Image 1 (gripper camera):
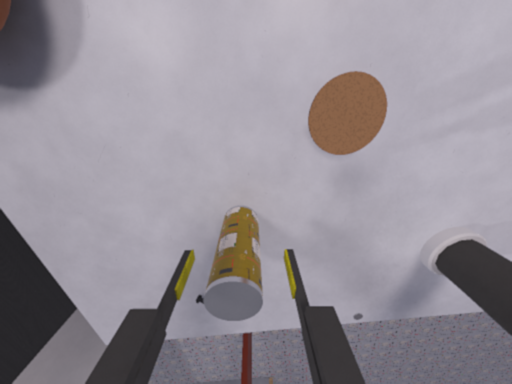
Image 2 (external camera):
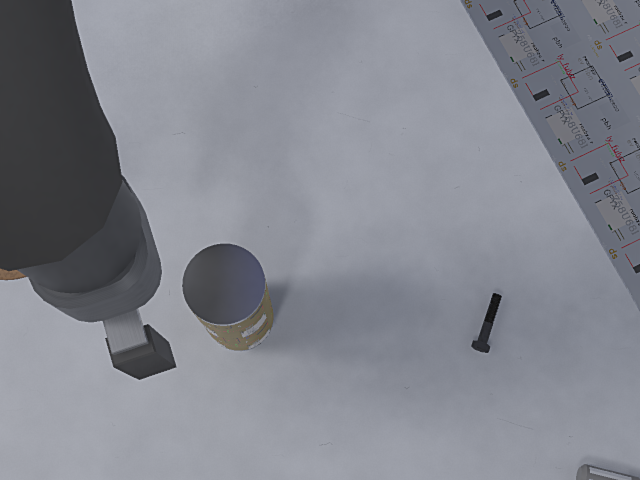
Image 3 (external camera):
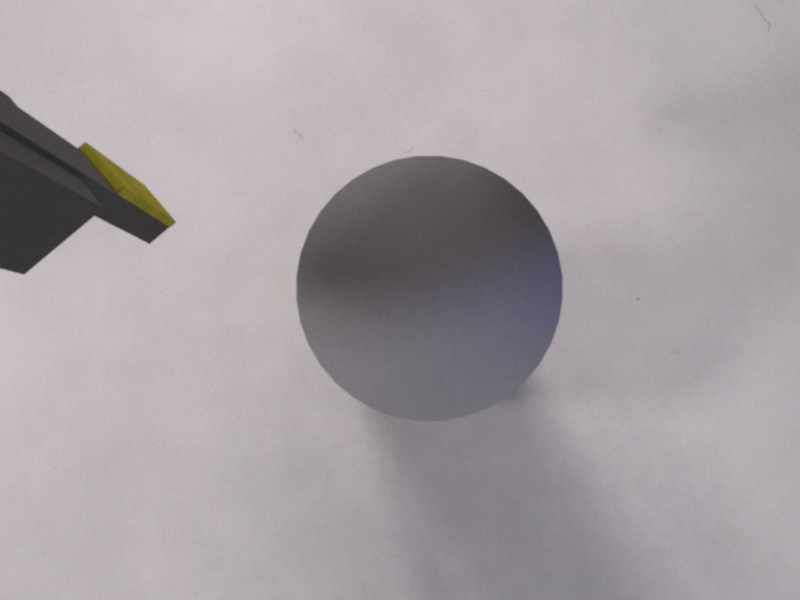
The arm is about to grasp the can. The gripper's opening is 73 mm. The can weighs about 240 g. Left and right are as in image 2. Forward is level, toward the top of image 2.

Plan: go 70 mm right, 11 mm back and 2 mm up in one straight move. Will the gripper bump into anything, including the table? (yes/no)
yes
